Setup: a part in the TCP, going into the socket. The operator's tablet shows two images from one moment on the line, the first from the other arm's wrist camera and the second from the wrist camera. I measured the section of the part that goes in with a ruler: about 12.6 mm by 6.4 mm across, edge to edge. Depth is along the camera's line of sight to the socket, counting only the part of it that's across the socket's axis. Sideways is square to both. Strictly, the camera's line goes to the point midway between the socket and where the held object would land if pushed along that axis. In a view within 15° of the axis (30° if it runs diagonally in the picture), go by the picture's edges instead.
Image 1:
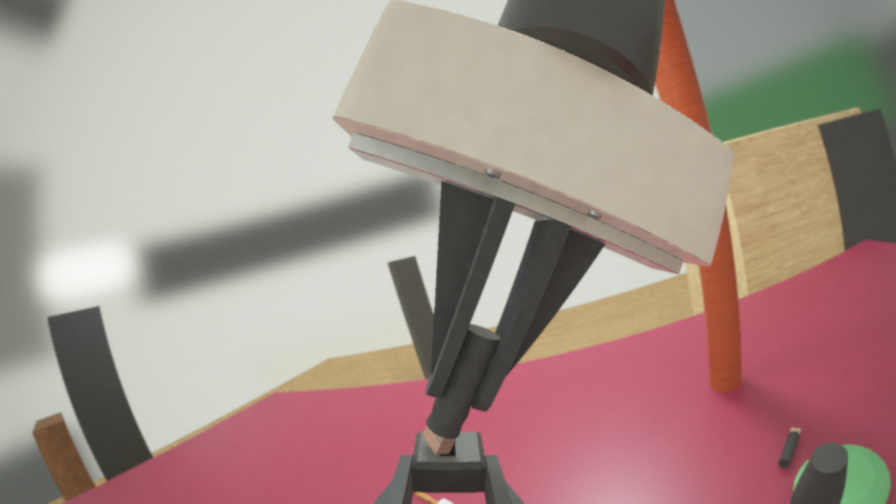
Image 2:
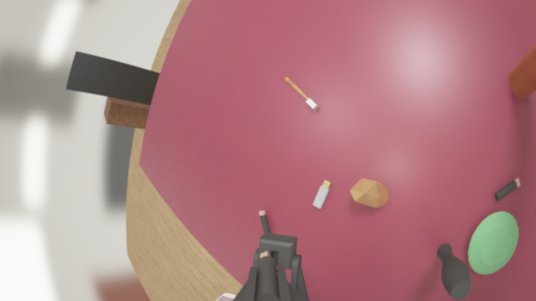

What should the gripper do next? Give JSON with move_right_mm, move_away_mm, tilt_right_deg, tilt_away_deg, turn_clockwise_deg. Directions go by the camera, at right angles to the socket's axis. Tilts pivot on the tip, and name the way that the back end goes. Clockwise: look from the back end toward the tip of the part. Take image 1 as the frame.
{"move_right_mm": 5.1, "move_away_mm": 0.1, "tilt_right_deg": -19, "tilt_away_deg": 0, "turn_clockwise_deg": 30}
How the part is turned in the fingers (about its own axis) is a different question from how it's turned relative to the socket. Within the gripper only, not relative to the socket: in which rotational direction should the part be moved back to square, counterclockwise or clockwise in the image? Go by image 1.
Clockwise
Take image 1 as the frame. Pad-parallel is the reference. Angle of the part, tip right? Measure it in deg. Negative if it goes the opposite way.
0
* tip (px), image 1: (435, 444)
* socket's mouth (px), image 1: (447, 448)
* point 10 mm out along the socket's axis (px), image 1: (447, 429)
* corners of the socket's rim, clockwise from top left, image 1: (440, 439), (455, 439), (456, 457), (439, 457)
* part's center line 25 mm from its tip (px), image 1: (456, 396)
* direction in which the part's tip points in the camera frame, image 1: [-0.33, 0.94, 0.09]
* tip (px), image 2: (267, 257)
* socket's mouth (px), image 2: (274, 257)
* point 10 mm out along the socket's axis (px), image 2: (270, 263)
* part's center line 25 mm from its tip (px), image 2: (267, 274)
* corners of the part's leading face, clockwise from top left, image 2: (260, 253), (267, 250), (274, 261), (267, 264)
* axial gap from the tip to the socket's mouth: 2 mm
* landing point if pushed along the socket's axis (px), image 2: (268, 256)
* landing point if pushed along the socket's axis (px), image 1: (435, 448)
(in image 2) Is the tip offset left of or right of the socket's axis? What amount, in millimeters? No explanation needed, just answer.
4 mm left
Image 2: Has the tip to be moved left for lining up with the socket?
no
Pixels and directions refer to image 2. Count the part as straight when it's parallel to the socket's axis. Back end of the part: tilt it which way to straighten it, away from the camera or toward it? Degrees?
Away from the camera, 10°
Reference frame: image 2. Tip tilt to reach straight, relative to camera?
10° toward the camera.
